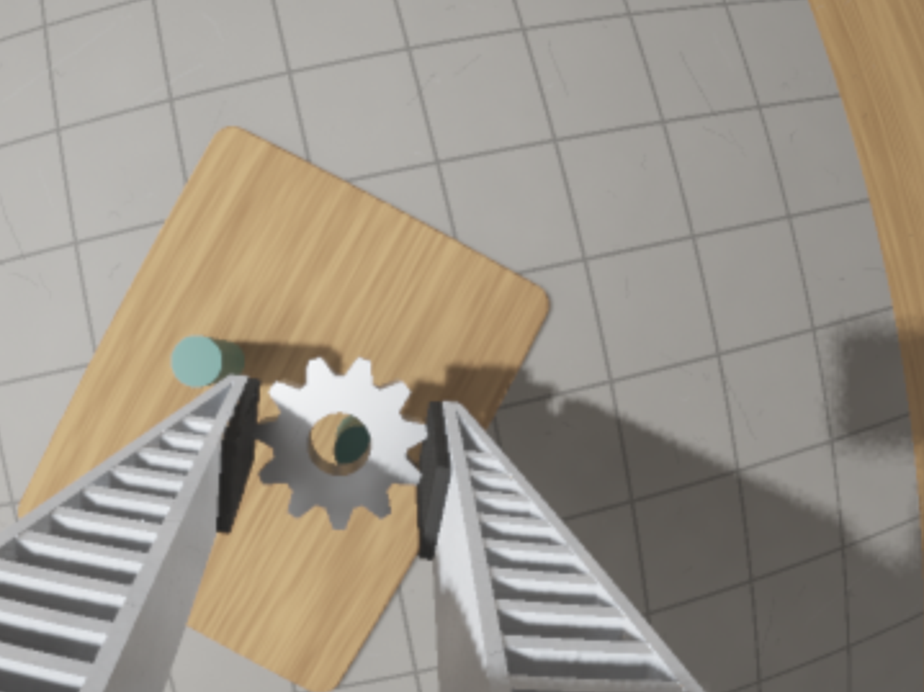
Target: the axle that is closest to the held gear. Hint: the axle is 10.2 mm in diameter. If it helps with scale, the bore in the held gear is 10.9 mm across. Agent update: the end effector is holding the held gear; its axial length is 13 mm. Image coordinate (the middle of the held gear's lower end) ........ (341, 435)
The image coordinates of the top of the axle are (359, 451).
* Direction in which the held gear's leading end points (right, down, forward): [0.06, 0.02, 1.00]
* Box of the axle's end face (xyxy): [333, 425, 386, 477]
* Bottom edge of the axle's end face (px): (359, 477)
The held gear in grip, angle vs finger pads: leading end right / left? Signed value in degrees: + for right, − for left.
+1
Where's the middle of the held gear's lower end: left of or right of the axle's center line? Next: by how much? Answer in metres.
Left, 0.0036 m
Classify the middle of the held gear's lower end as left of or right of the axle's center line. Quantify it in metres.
Left, 0.0036 m
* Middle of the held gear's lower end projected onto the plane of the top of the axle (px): (341, 431)
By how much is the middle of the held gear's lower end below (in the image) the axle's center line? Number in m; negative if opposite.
-0.0039
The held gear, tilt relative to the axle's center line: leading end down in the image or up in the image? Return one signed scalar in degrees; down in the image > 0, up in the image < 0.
-2
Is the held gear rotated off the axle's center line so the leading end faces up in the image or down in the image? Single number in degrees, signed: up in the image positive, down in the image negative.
+2
